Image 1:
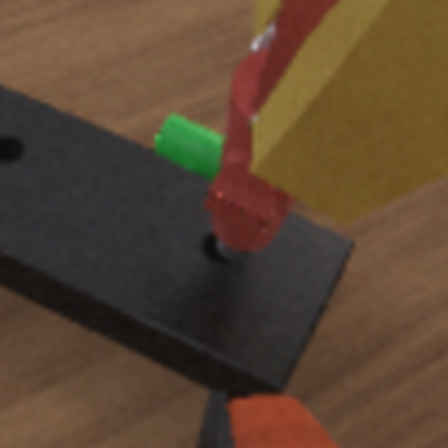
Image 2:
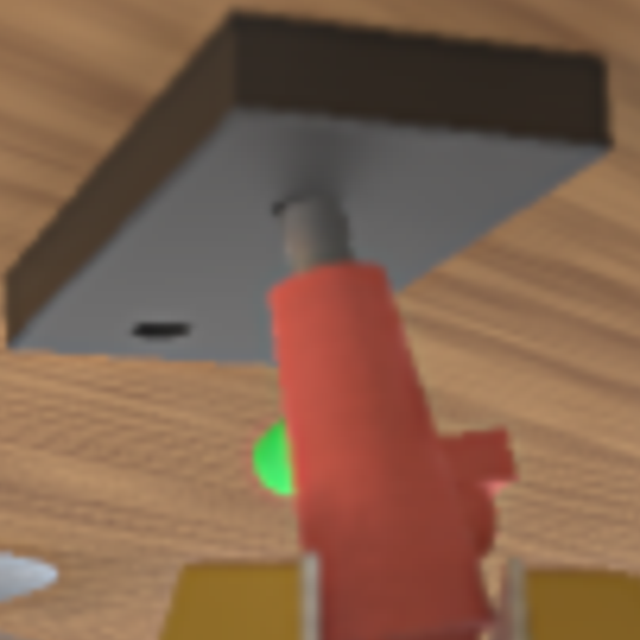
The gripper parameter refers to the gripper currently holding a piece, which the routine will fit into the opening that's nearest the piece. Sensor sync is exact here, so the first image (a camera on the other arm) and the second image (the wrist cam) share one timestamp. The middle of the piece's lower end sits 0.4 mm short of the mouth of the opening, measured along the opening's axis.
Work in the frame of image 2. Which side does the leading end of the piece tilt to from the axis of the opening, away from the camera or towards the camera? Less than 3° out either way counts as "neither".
neither
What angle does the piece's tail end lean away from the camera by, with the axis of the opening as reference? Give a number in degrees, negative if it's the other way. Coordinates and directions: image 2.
-1
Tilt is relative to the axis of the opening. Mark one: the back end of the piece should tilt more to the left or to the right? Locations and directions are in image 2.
left
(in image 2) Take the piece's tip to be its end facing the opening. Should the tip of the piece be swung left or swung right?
It should be swung right.
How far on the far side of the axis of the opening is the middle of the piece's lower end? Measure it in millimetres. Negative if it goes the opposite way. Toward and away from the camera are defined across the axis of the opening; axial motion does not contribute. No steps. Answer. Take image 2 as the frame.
-1.4
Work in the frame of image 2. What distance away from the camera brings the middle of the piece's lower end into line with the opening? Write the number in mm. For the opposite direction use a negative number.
1.4
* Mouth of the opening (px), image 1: [221, 247]
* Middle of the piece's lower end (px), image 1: [235, 247]
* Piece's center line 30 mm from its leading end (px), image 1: [301, 56]
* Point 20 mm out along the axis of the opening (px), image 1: [256, 104]
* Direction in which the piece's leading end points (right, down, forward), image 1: [0.01, 0.45, 0.89]
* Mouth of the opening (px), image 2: [309, 209]
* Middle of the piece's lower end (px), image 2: [310, 208]
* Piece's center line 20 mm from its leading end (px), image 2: [385, 548]
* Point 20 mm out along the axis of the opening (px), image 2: [325, 552]
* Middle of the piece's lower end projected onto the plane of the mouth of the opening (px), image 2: [310, 200]
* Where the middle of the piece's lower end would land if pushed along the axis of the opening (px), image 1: [234, 249]
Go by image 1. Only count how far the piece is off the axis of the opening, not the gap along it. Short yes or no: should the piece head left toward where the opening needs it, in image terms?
Yes
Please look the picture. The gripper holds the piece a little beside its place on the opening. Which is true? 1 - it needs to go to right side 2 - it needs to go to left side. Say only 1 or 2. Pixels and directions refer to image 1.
2
